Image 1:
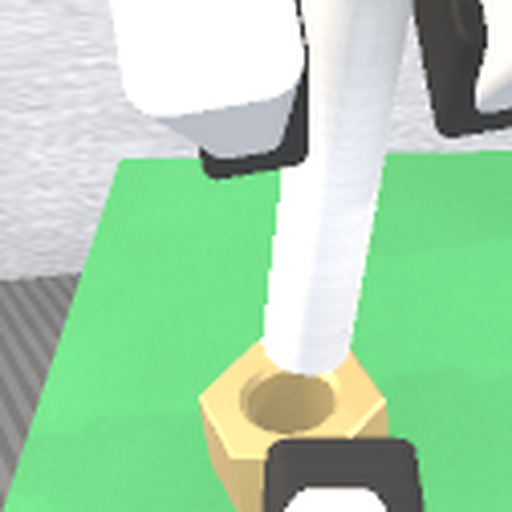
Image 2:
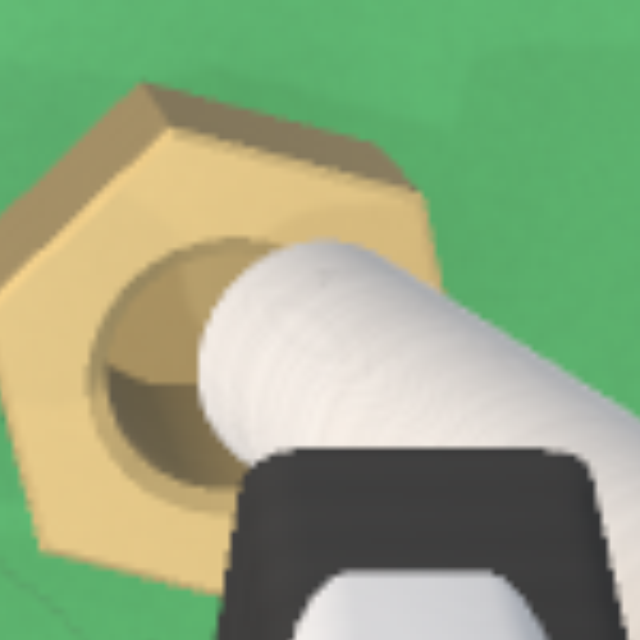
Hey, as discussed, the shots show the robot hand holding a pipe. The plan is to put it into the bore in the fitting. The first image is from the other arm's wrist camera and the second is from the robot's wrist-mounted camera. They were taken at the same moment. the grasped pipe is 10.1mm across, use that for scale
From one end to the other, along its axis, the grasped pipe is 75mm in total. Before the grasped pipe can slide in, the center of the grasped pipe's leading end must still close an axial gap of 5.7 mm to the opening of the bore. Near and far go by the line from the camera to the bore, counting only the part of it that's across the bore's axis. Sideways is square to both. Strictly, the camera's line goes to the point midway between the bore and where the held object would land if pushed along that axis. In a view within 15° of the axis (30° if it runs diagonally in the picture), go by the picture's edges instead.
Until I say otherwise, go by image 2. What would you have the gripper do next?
Tilt the pipe's back end 9 degrees left and 7 degrees towards the camera, pivoting on its leading end. Move the pipe 3.4 mm left and 0.5 mm away from the camera. Then guide it straight in.
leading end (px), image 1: (305, 345)
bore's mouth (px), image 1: (290, 396)
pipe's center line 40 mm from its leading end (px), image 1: (352, 33)
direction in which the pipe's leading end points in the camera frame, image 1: [-0.04, 0.66, 0.75]
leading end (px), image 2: (314, 359)
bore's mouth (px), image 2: (229, 377)
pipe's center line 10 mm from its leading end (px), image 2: (404, 427)
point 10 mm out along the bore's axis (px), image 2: (262, 439)
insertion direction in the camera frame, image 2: [0.00, -0.30, 0.95]
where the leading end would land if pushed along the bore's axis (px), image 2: (294, 327)
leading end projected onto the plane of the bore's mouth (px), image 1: (310, 380)
